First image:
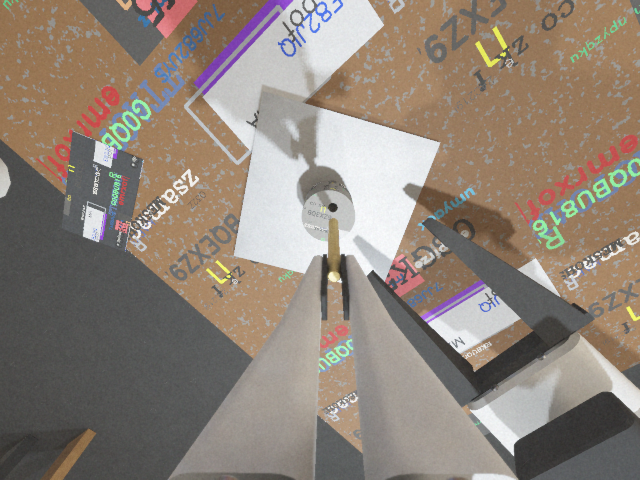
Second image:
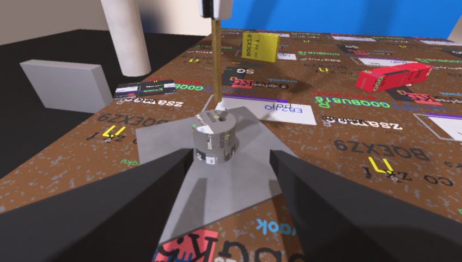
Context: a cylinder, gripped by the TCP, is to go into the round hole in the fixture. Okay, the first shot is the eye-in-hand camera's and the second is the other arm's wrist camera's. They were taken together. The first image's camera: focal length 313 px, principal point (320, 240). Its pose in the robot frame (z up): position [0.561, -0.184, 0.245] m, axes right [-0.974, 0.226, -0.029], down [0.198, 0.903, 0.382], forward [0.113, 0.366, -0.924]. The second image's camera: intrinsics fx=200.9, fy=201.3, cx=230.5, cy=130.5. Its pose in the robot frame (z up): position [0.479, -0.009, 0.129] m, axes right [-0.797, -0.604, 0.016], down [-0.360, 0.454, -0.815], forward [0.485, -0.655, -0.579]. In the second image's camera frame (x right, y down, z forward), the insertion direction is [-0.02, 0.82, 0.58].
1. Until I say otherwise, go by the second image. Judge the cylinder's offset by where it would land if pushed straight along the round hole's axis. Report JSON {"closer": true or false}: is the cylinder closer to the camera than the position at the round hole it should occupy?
{"closer": true}
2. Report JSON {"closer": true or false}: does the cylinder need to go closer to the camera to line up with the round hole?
{"closer": false}
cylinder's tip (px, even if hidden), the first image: (333, 222)
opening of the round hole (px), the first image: (332, 207)
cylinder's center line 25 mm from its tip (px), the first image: (333, 236)
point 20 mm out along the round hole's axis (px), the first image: (333, 216)
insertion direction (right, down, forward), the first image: [0.03, -0.38, 0.92]
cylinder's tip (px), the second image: (218, 101)
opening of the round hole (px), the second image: (222, 119)
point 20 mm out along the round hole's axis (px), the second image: (222, 98)
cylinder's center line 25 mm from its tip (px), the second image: (217, 70)
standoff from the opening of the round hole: 18.8 mm
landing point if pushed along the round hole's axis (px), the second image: (218, 121)
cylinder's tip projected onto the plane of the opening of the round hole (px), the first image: (333, 213)
